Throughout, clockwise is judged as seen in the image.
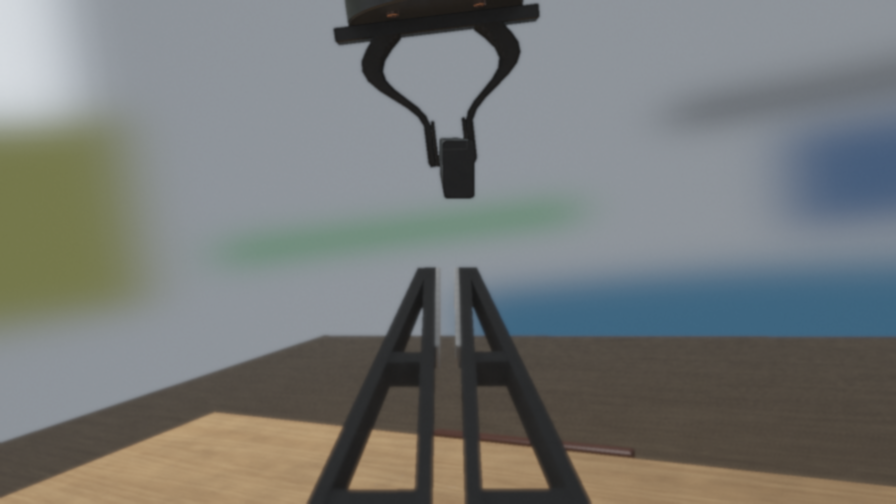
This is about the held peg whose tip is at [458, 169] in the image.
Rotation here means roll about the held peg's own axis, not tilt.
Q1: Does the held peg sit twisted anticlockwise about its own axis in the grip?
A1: no
